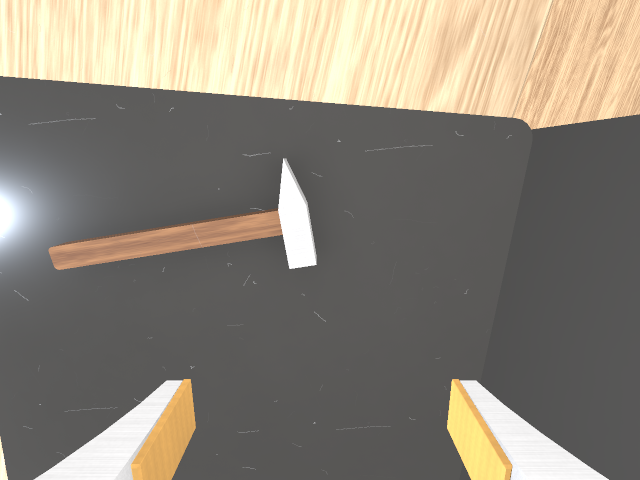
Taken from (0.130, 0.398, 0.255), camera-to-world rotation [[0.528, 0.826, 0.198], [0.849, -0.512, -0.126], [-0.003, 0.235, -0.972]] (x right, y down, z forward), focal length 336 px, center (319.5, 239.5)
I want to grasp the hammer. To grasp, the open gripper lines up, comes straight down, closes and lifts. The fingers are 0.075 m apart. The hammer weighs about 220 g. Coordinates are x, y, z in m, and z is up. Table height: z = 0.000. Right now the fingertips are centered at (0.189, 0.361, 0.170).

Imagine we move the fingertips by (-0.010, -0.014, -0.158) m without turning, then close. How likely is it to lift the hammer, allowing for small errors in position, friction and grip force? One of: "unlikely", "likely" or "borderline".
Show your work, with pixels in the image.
Open fingertips: (247, 253) and (347, 253)
Their height above the table: 0.013 m
Way in: clear.
The fingers overlap it by 0.008 m from their tips.
Width at the pads: 0.021 m
Once gripped, the pads press on it head-on.
Weight: about 220 g
Center of mass: (279, 224), 0.028 m horizontally from the middle of where it's gripped
The pads can hold that.
Answer: likely
